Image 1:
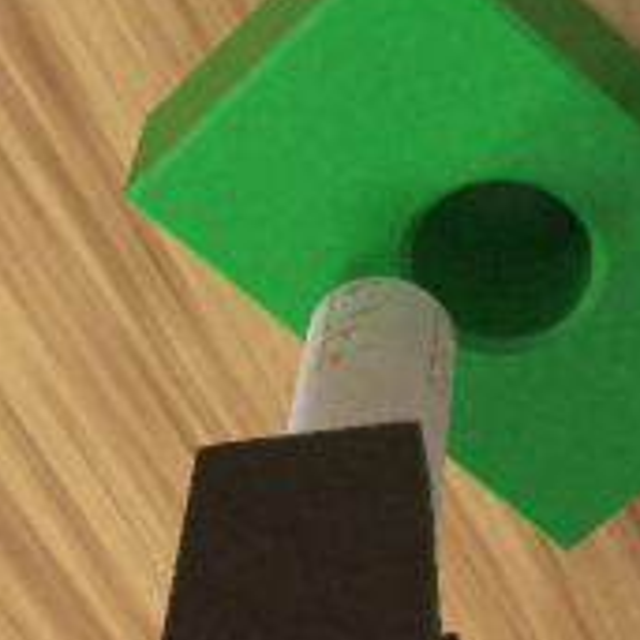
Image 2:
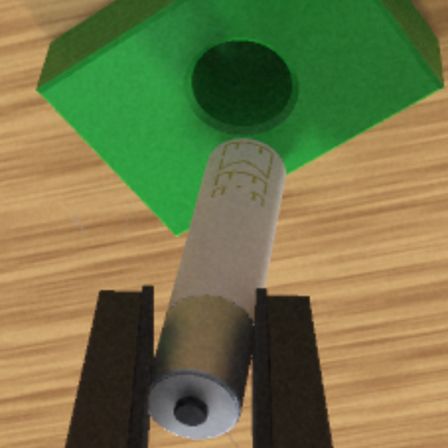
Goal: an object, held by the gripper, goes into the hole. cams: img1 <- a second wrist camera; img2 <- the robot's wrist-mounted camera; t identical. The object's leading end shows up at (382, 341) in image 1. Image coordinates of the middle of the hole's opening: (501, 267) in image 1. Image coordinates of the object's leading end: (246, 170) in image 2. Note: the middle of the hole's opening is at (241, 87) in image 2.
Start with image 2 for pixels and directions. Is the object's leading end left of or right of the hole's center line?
Right
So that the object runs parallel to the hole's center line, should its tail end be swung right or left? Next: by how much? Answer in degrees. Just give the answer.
Right, 5°
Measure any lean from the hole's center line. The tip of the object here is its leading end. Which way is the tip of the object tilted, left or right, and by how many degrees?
Right, 5 degrees
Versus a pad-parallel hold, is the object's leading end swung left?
No
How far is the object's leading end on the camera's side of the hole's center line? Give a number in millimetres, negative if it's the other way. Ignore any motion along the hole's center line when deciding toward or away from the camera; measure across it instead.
-8.5
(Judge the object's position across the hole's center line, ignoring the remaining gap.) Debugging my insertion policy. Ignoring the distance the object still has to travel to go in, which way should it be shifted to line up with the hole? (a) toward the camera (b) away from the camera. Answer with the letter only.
a
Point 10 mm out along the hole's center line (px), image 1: (497, 340)
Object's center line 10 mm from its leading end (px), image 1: (371, 409)
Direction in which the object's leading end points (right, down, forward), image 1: [0.02, -0.48, 0.88]
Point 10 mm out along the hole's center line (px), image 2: (237, 130)
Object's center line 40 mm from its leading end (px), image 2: (198, 381)
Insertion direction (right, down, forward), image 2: [0.01, -0.63, 0.78]
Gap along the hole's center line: 6.5 mm
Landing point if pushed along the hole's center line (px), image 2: (248, 141)
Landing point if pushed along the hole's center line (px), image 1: (387, 293)
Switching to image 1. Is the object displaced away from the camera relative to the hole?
Yes
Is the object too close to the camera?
No.
